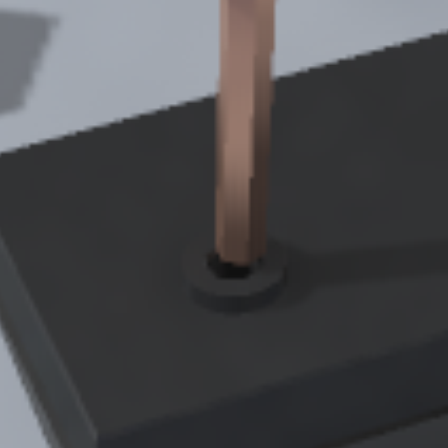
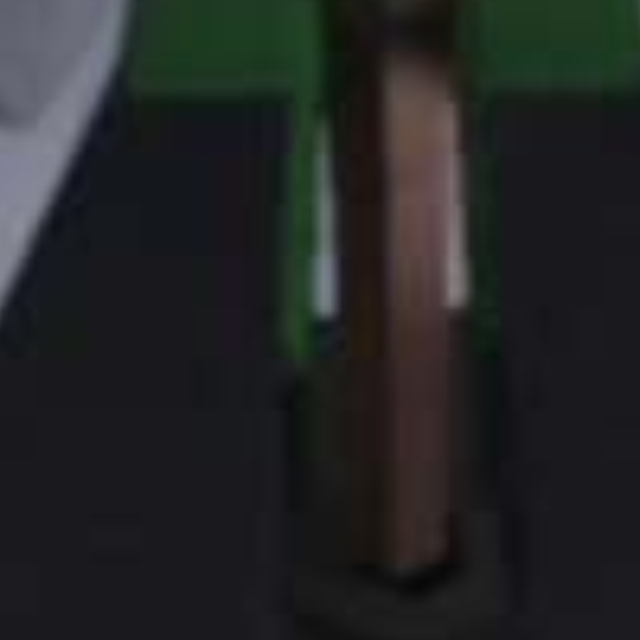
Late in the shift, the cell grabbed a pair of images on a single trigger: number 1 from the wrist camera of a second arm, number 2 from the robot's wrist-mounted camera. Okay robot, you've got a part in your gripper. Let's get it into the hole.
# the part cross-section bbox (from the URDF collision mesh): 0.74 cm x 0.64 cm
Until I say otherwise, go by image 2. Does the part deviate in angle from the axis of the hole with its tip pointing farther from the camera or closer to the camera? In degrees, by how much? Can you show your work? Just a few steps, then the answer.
If it were straight, the part would be seen about 31° from end-on
It's seen about 28° from end-on
Its back end leans 31 - 28 = 3° closer to the camera, so its tip points farther from the camera
So: 3 deg farther
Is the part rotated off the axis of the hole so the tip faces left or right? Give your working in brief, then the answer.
Tip at [394, 533]
50 mm back along its center line: [387, 58]
If it were straight, that would be at [448, 31]
The difference has a component of 57.4 px left
At about 19.9 px/mm, that's 57.4 / 19.9 = 2.9 mm
Its back end leans asin(2.9 / 50) = 3° that way, so its tip points right
So: right
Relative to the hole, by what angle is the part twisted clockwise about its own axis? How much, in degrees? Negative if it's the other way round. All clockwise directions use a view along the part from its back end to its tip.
6
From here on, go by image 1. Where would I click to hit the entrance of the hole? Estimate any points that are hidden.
[234, 260]
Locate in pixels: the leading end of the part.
[240, 252]
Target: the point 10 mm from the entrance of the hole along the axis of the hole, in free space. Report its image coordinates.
[232, 206]
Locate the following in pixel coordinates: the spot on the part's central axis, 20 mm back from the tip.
[243, 135]
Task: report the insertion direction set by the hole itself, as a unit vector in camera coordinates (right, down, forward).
[0.06, 0.66, 0.75]
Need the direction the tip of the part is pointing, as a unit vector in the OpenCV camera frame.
[0.01, 0.70, 0.72]
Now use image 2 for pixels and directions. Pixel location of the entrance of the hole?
[407, 545]
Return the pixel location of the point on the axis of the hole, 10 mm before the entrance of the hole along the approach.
[416, 467]
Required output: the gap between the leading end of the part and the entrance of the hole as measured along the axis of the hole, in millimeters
1.4
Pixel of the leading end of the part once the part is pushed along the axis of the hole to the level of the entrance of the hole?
[393, 544]
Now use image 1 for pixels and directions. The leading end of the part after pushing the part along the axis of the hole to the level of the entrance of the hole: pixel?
[240, 259]
